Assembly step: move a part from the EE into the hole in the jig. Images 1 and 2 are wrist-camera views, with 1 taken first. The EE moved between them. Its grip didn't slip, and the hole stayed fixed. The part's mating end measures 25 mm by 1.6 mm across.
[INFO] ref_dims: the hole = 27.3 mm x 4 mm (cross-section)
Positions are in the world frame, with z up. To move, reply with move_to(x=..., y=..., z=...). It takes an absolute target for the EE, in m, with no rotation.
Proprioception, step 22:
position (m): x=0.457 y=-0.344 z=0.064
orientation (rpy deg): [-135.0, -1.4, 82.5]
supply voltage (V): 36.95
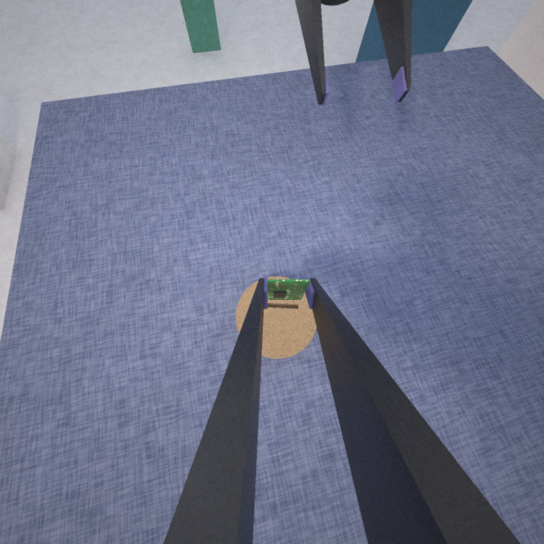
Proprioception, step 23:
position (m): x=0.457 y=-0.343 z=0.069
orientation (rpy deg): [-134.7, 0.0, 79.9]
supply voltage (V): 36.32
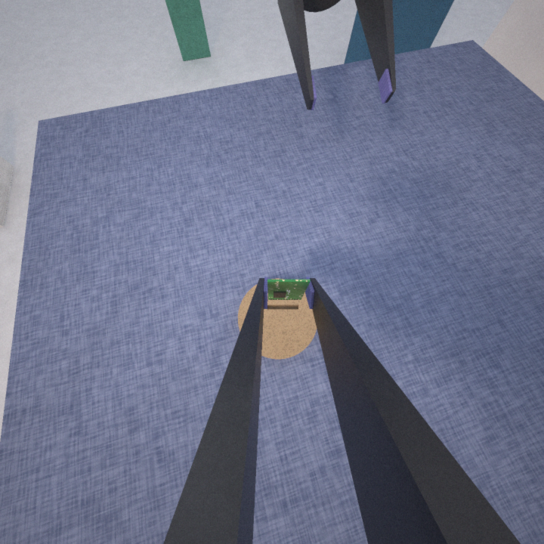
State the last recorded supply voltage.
36.32 V
